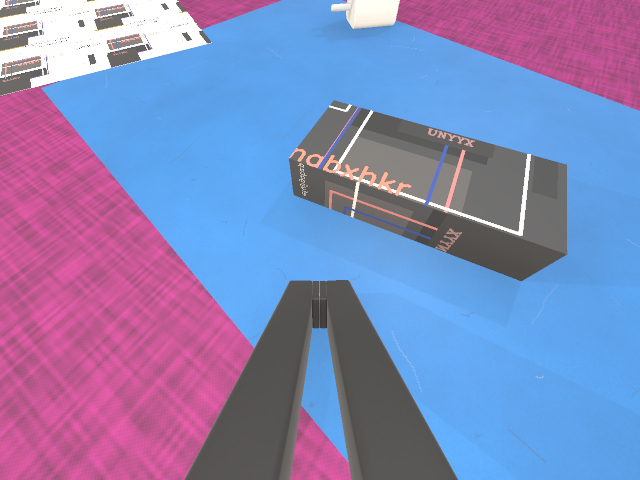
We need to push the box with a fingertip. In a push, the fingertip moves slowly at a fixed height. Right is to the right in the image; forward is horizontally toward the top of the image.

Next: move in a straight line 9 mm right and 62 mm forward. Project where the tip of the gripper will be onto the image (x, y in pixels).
[337, 175]

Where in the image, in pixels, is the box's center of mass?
[417, 181]

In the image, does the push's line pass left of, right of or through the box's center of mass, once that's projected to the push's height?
Left of it

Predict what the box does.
It slides, and turns clockwise by about 20° (seen from above).

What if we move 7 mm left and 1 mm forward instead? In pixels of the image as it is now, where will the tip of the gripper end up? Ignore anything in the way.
[301, 292]
